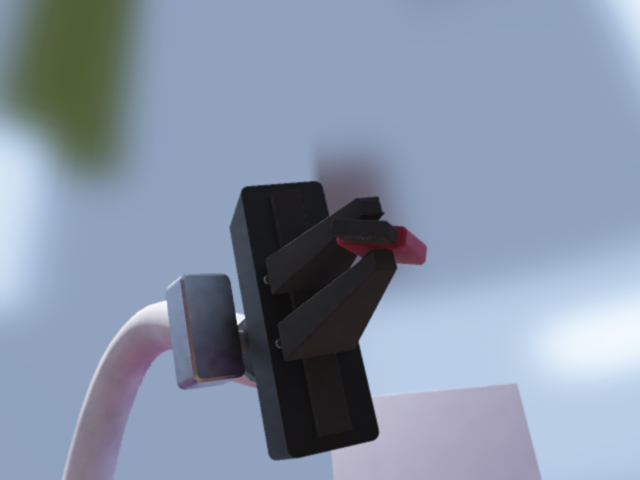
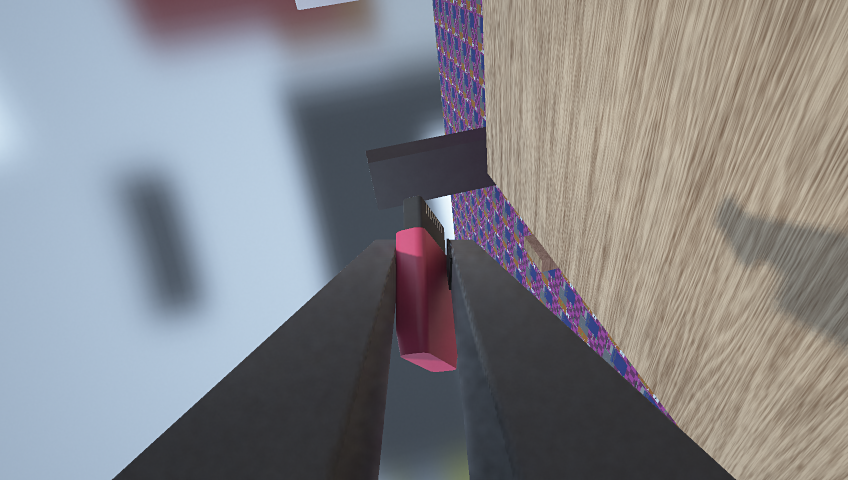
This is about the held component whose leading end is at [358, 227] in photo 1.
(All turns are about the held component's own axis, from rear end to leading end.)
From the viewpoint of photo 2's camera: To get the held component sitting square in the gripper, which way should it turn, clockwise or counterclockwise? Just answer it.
clockwise

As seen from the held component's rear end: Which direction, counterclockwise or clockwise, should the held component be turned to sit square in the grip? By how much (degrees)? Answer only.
clockwise, 22°
